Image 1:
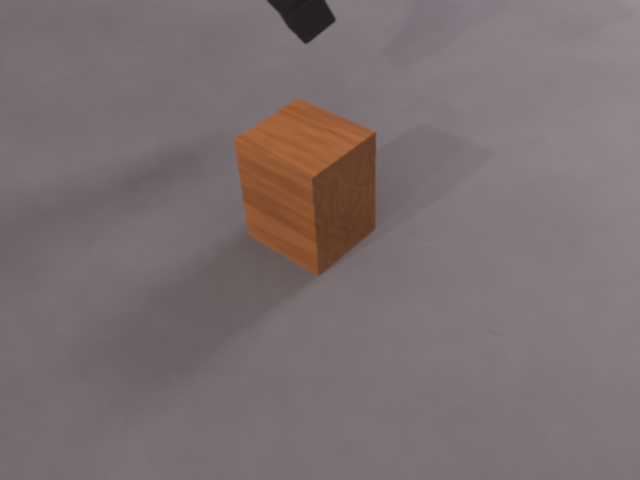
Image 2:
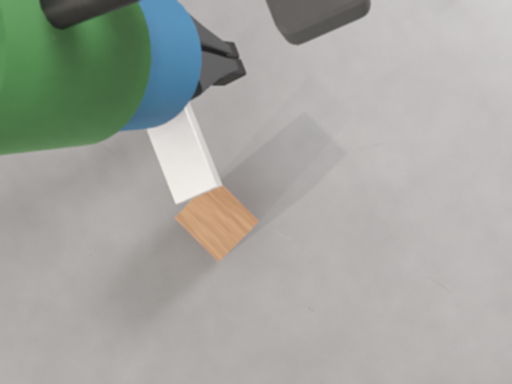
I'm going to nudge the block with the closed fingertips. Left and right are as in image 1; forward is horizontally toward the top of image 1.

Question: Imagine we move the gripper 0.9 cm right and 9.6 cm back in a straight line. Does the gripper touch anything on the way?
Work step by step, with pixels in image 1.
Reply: Path of the gripper's tip: (311, 23) to (335, 159)
Height above the table: 3.9 cm to 3.9 cm
After 5.3 cm, a finger hits the block at (304, 101).
Answer: Yes.
